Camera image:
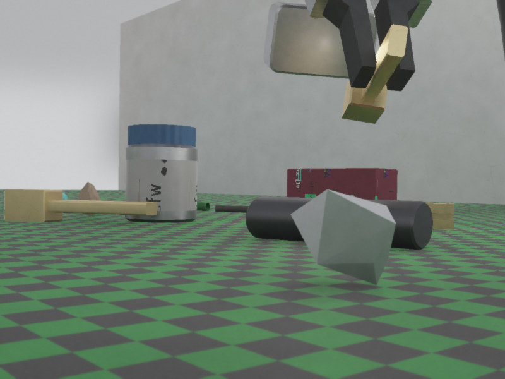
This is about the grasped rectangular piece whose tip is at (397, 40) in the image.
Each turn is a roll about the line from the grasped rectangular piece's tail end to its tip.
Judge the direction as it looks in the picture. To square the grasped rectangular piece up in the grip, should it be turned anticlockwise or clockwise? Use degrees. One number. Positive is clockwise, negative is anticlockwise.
-8.8

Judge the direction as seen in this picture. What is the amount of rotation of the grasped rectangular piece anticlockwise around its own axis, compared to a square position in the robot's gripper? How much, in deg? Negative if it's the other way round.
-8.8

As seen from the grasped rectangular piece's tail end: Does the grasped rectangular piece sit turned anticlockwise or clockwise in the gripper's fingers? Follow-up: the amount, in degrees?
anticlockwise, 8.8°

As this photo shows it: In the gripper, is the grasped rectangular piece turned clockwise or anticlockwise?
clockwise
